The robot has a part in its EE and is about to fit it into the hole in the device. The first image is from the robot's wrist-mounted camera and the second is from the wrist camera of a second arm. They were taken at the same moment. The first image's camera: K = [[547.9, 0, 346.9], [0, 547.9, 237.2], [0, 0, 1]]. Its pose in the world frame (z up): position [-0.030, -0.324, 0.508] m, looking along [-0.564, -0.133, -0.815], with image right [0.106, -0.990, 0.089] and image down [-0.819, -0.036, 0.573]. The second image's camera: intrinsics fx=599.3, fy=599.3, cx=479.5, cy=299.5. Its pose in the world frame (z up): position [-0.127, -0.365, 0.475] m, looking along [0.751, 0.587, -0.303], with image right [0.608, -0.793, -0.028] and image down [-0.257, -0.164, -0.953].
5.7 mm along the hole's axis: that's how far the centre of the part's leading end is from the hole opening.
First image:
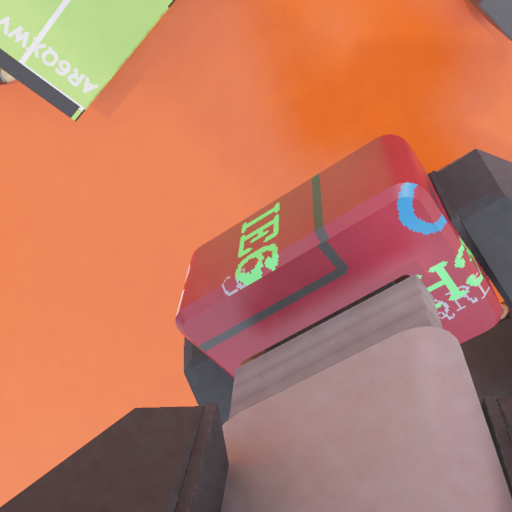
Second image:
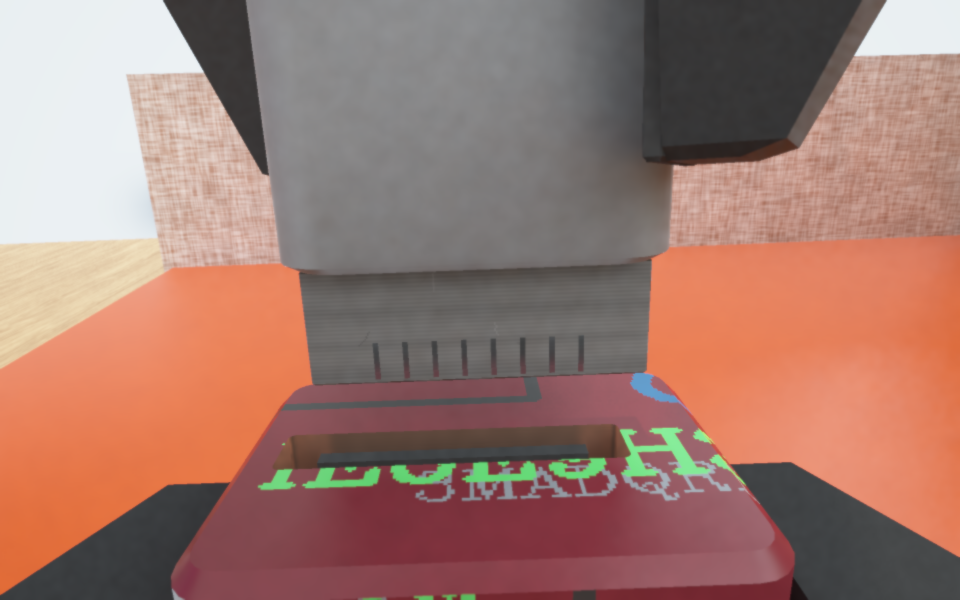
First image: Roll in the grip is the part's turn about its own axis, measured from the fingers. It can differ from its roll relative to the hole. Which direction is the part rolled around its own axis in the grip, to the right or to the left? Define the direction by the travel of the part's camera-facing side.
Left

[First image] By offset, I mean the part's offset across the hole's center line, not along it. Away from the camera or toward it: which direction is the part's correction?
Away from the camera.

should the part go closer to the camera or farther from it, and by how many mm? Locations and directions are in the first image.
farther from the camera, 5.0 mm
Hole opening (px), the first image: [329, 331]
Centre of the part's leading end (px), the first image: [330, 333]
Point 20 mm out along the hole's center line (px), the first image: [337, 442]
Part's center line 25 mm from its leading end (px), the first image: [342, 501]
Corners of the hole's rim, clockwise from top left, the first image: [238, 363], [407, 273], [426, 298], [261, 383]
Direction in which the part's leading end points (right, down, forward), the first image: [-0.07, -0.56, 0.82]
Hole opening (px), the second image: [452, 445]
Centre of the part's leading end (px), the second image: [479, 368]
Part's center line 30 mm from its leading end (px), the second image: [466, 27]
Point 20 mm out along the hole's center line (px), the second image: [442, 228]
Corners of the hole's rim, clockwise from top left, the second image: [290, 435], [616, 423], [633, 457], [270, 470]
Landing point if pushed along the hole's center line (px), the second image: [481, 422]
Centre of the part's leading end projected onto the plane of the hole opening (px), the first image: [328, 307]

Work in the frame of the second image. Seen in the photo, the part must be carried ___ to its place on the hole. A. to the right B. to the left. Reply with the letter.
B
